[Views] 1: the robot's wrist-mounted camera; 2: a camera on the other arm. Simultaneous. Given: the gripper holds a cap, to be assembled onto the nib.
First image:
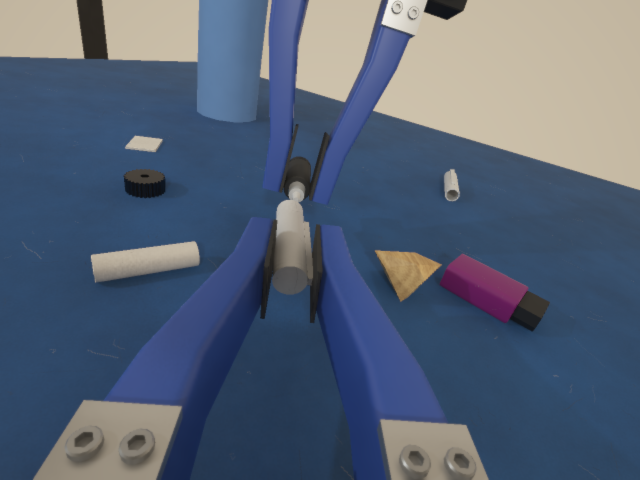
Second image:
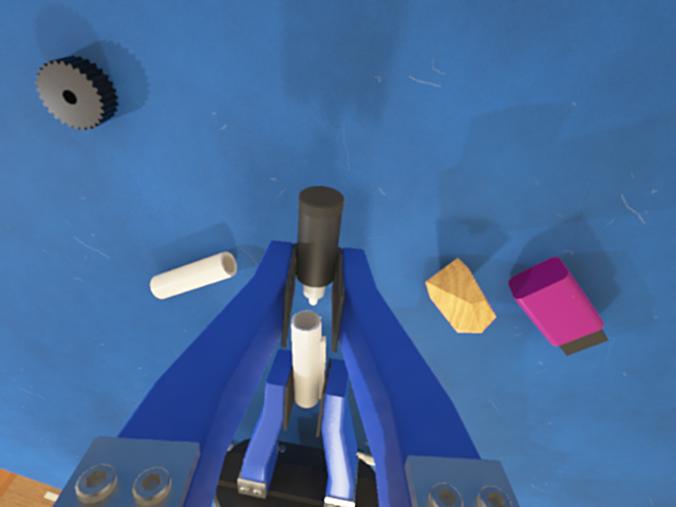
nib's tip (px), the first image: (296, 199)
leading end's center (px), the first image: (289, 211)
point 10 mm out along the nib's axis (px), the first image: (295, 208)
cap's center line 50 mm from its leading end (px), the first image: (290, 269)
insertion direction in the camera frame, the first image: [-0.02, -0.51, 0.86]
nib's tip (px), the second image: (313, 302)
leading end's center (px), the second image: (306, 320)
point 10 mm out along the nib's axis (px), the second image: (311, 318)
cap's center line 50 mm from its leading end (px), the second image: (307, 387)
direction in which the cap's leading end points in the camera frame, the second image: [0.04, -0.81, -0.59]
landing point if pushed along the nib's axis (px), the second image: (307, 299)
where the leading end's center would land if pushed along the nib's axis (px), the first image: (291, 201)
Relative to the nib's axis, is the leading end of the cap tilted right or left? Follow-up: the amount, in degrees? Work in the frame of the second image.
left, 3°
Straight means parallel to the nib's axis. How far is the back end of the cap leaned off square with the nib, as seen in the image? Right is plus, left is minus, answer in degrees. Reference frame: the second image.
3°
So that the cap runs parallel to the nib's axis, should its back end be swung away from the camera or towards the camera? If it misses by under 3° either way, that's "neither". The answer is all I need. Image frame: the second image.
neither
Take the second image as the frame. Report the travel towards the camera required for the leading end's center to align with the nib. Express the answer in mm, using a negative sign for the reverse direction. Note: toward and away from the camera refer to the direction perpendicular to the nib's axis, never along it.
1.4
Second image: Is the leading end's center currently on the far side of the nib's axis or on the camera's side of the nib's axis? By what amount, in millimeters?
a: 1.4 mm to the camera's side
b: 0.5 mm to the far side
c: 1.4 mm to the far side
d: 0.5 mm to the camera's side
c
